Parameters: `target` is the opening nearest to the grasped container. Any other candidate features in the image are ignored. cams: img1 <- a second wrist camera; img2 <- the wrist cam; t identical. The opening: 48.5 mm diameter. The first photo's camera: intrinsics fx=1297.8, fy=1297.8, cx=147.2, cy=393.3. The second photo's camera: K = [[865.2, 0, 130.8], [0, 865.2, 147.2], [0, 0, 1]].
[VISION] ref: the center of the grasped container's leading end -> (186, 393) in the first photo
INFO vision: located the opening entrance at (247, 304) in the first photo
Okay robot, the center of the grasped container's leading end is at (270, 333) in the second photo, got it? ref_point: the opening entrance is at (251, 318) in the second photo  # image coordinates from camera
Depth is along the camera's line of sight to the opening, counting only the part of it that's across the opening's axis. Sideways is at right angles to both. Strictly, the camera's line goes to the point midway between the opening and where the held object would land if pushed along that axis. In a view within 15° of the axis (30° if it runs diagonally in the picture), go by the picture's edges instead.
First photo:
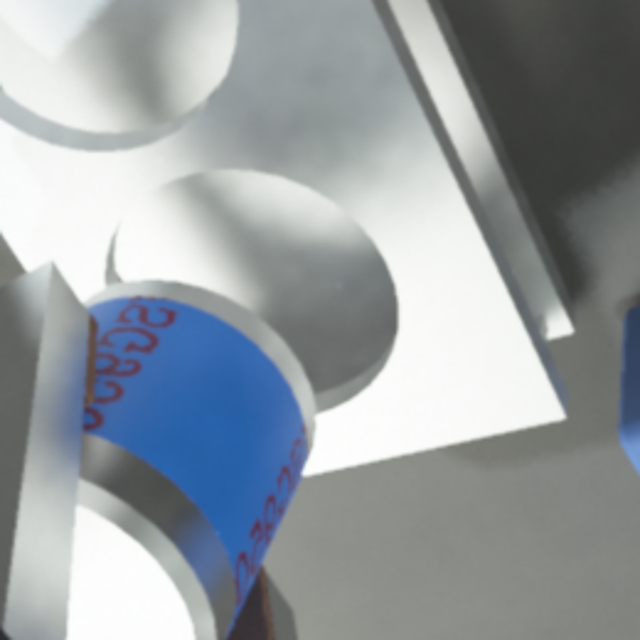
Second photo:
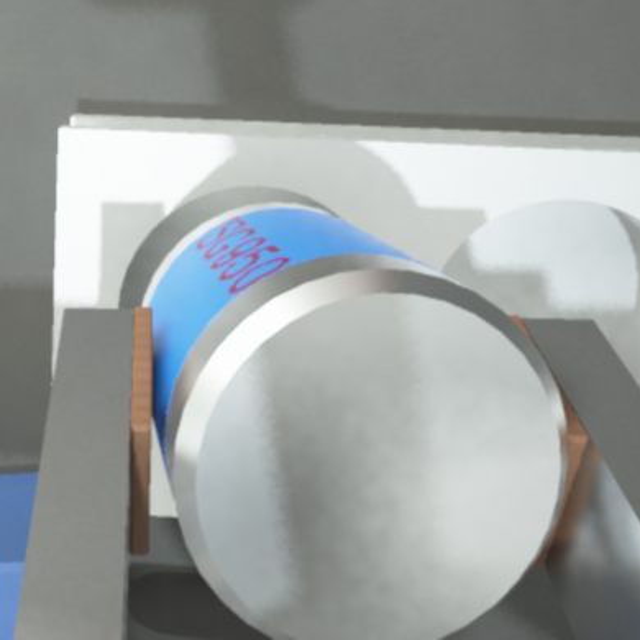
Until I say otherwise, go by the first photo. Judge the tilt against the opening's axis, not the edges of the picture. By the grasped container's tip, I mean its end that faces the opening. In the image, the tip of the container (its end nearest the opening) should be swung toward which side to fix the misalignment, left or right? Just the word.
left
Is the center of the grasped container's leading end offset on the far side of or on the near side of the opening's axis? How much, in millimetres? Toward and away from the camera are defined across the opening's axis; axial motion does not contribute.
far side, 3 mm
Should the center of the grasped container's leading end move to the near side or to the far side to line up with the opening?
near side
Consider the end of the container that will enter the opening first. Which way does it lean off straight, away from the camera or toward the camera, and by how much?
Away from the camera, 2°
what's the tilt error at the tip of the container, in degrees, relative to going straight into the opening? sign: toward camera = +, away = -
-2°
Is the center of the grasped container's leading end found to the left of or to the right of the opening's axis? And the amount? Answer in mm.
left, 3 mm
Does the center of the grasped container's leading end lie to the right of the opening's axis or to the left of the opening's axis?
left
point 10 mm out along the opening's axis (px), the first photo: (232, 341)
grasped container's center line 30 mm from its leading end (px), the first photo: (106, 519)
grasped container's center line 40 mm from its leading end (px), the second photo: (356, 444)
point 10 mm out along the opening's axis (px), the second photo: (258, 337)
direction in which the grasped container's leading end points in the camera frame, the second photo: [-0.08, -0.09, 0.99]
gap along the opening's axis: 21 mm
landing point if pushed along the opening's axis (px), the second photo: (253, 293)
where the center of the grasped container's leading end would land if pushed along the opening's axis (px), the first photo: (222, 311)
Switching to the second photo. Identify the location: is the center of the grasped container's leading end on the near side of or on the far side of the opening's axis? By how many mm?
near side, 4 mm
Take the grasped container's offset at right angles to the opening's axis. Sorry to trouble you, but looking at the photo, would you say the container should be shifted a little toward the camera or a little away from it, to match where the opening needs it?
away
